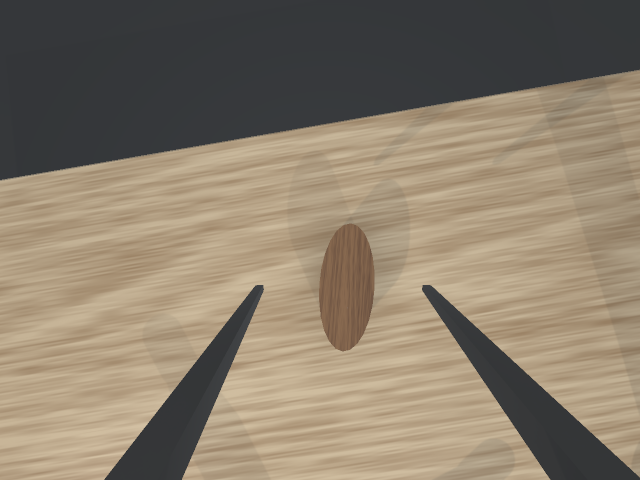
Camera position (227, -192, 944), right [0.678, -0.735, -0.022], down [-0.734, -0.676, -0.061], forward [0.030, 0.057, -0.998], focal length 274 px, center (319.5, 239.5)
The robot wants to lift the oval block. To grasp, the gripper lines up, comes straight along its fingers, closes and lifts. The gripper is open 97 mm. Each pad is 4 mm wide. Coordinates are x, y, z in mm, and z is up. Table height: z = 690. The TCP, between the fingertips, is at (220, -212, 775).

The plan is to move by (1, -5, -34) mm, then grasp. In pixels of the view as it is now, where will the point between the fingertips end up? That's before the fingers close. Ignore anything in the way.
(345, 286)

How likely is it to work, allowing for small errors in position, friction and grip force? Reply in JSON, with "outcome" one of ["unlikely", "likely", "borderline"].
{"outcome": "unlikely"}

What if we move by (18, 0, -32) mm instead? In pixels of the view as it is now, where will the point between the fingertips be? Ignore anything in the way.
(356, 264)

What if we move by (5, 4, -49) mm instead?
(339, 271)

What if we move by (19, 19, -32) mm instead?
(338, 244)

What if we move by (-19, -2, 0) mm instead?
(323, 312)
